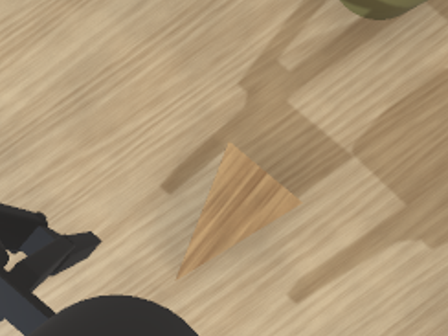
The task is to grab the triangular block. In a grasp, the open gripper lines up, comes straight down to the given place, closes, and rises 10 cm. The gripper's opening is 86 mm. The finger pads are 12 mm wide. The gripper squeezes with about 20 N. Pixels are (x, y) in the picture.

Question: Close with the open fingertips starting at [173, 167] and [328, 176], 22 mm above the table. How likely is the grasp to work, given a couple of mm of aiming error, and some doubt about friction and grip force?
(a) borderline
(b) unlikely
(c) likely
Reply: a
